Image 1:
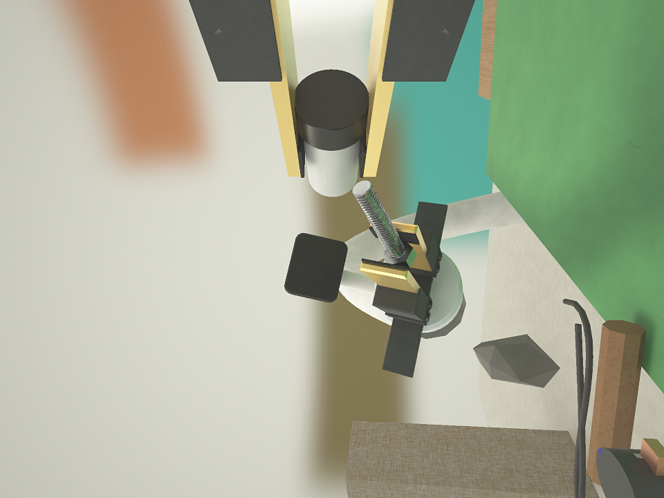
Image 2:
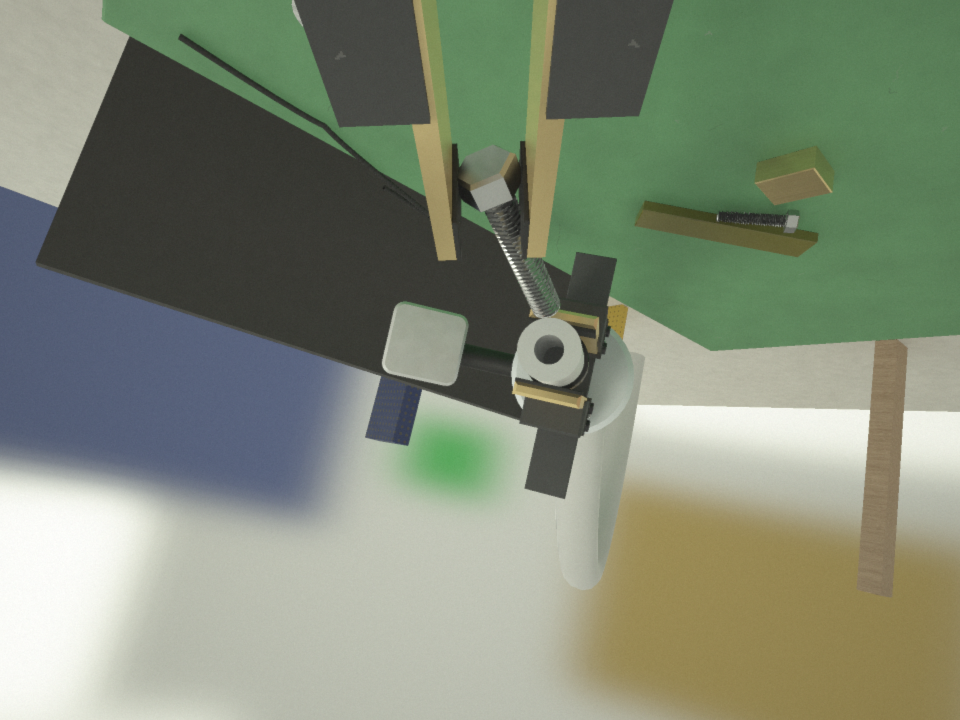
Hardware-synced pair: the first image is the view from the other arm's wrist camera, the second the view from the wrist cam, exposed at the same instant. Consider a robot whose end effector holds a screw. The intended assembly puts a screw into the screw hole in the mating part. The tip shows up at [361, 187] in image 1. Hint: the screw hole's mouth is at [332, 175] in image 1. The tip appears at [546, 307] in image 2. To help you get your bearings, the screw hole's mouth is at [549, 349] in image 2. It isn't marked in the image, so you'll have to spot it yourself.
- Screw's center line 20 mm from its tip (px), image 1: [380, 221]
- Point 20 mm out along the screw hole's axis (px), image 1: [333, 200]
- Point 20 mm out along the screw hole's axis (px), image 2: [542, 340]
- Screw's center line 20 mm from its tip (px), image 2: [523, 256]
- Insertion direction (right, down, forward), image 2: [0.20, 0.09, 0.97]
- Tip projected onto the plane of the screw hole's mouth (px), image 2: [548, 310]
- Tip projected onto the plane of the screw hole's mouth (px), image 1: [362, 181]
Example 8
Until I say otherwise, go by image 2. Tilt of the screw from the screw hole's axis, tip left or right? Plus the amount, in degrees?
12 deg right
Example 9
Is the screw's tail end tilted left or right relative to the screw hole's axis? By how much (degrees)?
12 deg left
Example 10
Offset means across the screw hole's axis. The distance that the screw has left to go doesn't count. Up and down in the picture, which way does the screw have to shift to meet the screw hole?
Down
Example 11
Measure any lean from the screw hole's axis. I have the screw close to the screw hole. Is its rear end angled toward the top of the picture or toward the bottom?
Top
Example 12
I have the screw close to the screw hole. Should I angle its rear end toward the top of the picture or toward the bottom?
Bottom
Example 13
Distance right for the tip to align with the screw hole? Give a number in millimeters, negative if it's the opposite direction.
+0.1
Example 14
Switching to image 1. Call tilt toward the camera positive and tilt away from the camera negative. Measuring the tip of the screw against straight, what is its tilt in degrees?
-19°
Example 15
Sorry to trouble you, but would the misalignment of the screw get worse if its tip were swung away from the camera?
Yes
